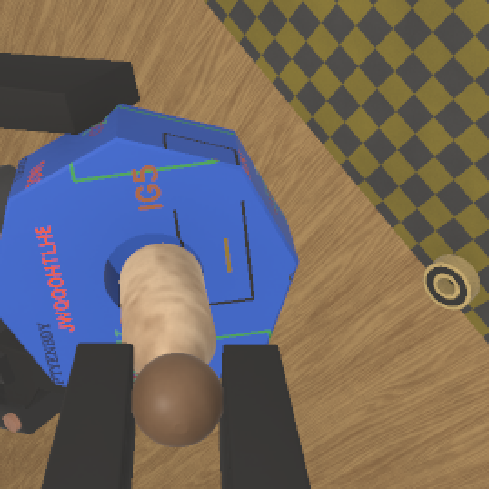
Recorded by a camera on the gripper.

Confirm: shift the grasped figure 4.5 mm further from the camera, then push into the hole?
No. Swing the grasped figure's back end 3 degrees to the left and 3 degrees further from the camera, pivoting on its leading end. Then make that move, and push it straight in.
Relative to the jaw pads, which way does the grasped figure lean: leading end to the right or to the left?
left
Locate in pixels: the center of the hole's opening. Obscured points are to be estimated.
(153, 277)
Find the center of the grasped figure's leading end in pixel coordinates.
(161, 279)
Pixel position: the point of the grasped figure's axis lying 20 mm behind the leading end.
(170, 346)
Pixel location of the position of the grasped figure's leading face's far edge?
(162, 312)
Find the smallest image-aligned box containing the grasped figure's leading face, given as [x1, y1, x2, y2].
[122, 244, 199, 312]
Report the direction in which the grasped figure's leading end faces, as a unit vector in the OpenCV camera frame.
[-0.08, -0.45, 0.89]
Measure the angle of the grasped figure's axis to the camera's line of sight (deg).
28 degrees
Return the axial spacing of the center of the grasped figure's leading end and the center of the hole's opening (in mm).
8.2 mm
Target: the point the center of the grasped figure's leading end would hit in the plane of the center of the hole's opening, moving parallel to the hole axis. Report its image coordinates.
(160, 254)
